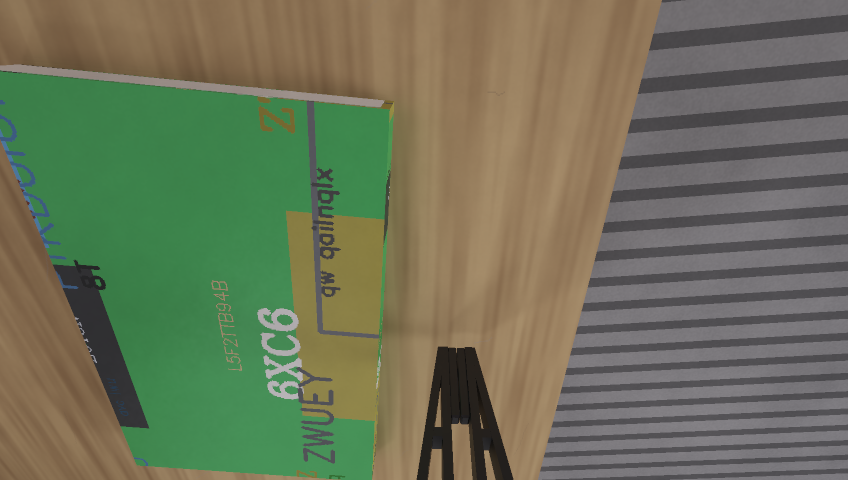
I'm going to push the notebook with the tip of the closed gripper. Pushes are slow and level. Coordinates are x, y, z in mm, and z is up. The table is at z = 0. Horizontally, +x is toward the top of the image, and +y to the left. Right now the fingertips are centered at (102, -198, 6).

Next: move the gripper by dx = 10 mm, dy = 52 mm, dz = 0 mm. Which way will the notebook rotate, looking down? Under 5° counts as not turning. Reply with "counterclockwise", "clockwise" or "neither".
neither
